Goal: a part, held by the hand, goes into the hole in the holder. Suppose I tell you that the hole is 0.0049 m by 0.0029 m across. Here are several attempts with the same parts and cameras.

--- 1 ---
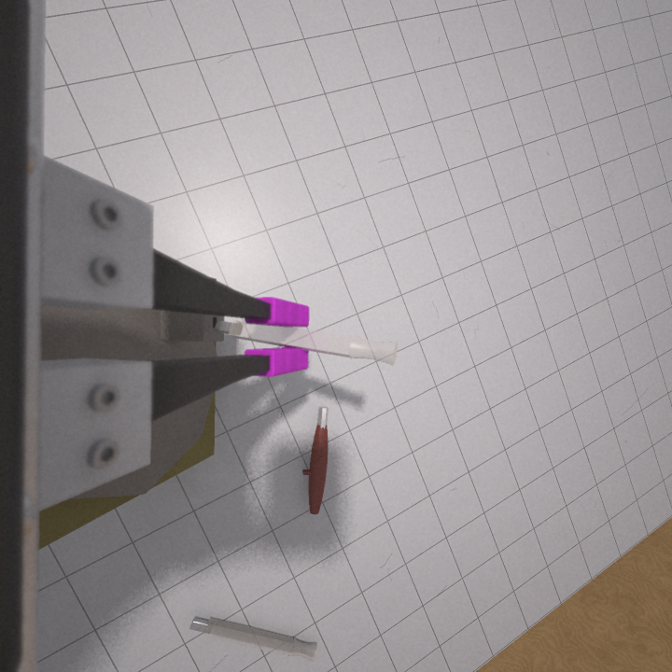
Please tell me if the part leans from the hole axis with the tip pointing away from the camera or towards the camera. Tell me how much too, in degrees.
3.5° away
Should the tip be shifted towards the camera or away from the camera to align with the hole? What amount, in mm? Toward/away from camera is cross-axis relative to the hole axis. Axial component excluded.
2.5 mm away
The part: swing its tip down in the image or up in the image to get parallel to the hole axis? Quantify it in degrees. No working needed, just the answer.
7.0° down
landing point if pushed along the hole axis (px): [211, 326]
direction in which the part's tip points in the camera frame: [-0.94, -0.14, 0.32]

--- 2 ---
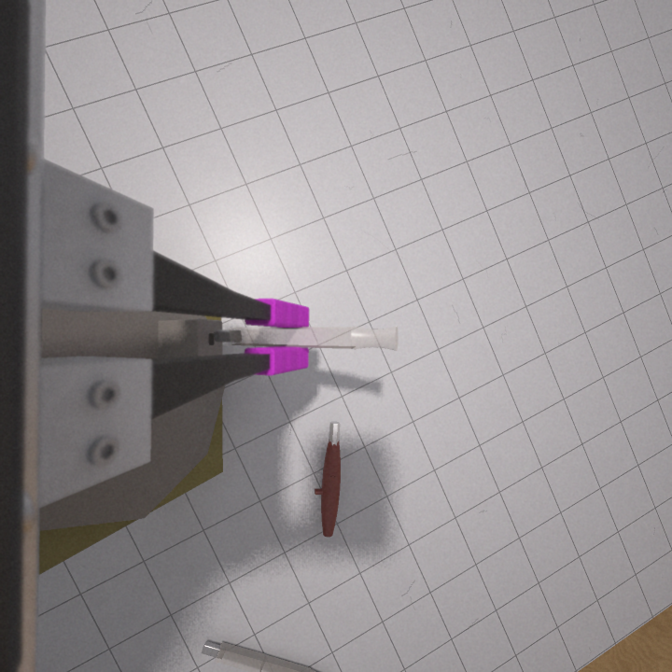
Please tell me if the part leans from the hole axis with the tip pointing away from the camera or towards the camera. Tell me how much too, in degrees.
2.7° towards
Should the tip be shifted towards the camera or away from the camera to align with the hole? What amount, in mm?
2.5 mm towards
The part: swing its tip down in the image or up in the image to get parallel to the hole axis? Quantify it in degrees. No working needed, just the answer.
1.6° down
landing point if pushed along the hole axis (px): [216, 335]
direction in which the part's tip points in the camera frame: [-0.95, -0.02, 0.32]
